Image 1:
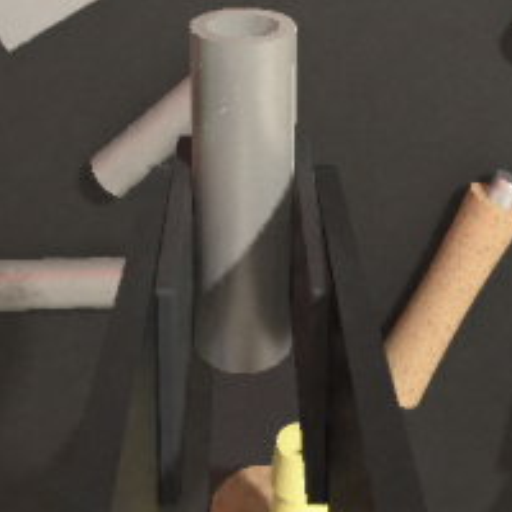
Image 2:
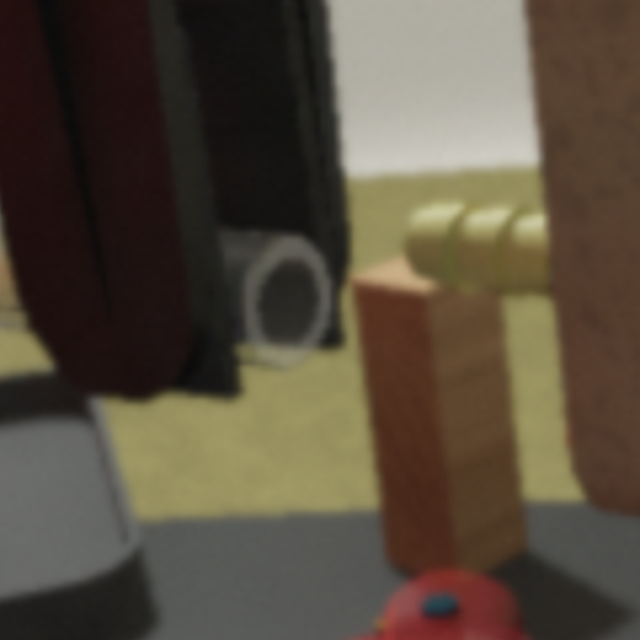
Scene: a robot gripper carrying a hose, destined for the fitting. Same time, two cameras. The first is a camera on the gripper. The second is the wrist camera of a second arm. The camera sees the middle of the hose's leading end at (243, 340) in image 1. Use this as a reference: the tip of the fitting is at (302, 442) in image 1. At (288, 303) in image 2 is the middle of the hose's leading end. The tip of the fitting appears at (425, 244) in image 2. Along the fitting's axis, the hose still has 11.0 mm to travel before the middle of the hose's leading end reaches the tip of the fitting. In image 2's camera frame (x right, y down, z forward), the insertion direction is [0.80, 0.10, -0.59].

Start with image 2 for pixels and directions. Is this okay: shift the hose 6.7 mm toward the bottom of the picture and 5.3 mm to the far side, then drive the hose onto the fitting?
No. That move goes the wrong way. Move the hose 6.7 mm toward the top of the picture and 5.3 mm to the far side. Then push it straight on.
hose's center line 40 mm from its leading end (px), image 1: (243, 38)
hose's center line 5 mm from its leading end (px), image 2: (248, 298)
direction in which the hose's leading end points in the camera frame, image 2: [0.80, 0.10, -0.59]
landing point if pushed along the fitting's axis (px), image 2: (380, 314)
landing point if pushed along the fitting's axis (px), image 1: (243, 415)
